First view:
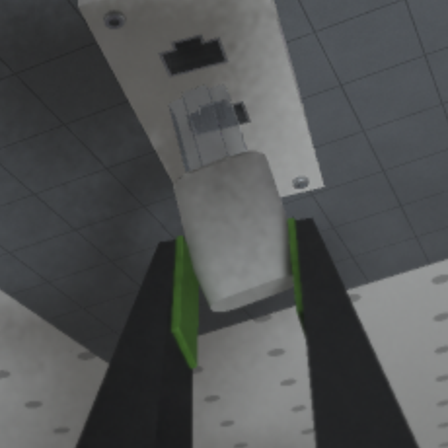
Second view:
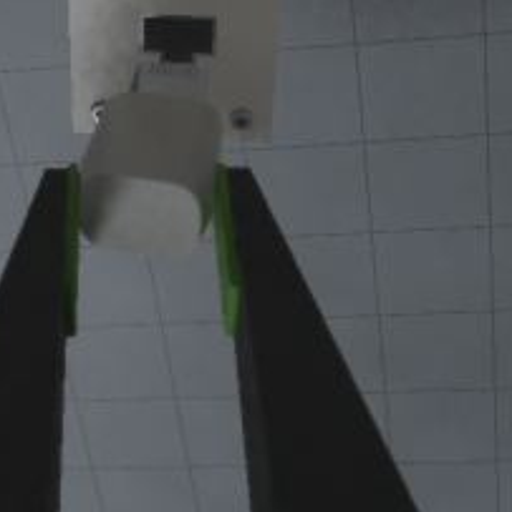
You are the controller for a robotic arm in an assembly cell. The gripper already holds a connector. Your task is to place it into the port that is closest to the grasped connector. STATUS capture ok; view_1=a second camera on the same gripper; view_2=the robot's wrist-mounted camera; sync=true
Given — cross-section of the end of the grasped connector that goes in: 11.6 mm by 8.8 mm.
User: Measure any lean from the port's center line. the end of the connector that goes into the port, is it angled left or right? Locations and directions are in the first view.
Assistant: left

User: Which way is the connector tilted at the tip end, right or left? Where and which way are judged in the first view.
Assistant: Left

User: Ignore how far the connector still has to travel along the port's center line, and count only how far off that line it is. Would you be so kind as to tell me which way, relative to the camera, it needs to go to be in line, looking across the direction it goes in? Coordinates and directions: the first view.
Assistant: Away from the camera

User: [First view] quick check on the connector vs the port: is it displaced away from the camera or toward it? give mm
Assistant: toward the camera, 0.9 mm

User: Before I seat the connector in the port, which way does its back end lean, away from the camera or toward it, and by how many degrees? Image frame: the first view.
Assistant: Away from the camera, by 12 degrees.
